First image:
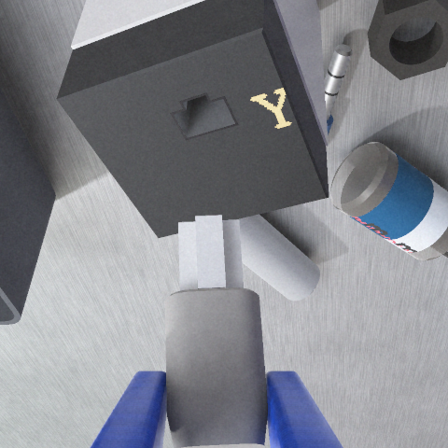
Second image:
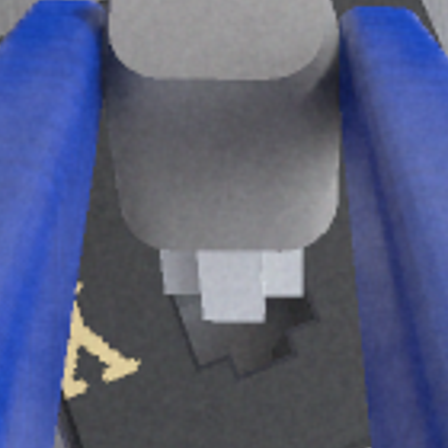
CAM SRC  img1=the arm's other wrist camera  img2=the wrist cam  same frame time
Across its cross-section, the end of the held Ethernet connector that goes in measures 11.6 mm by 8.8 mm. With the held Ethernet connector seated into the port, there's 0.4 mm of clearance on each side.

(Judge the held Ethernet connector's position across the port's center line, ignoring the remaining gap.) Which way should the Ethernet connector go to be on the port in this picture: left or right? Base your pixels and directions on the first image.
left
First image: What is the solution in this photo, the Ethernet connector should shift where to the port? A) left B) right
A
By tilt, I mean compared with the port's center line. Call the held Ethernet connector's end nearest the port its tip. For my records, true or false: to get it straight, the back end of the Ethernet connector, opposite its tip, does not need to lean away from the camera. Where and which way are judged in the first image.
True
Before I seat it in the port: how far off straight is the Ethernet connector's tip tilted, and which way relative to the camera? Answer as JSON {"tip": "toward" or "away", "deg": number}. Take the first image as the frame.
{"tip": "toward", "deg": 14}
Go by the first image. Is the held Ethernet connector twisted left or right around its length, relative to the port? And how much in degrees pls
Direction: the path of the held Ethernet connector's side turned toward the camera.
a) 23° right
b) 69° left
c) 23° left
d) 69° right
a
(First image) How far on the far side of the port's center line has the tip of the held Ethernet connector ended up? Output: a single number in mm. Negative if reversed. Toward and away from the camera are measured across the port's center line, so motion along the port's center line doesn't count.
-1.3
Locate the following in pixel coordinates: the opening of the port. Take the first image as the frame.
(204, 119)
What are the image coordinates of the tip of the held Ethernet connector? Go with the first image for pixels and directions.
(208, 228)
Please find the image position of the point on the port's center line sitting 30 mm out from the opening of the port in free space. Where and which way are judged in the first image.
(193, 216)
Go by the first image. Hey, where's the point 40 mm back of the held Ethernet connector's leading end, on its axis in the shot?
(218, 436)
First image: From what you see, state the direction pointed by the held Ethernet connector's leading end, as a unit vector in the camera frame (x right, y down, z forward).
[-0.05, -0.93, 0.37]
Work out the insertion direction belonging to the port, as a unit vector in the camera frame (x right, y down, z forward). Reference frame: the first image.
[0.06, -0.81, 0.58]
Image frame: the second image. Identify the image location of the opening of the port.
(243, 305)
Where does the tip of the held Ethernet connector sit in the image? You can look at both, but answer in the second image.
(235, 258)
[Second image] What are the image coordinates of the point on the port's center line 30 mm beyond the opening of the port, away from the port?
(270, 255)
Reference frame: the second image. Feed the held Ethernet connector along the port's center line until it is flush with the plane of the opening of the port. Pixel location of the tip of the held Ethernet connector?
(210, 315)
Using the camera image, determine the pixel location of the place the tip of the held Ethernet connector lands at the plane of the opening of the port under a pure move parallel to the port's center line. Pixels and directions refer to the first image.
(219, 116)
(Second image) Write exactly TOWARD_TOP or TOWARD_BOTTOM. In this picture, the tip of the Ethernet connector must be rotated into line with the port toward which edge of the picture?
TOWARD_TOP
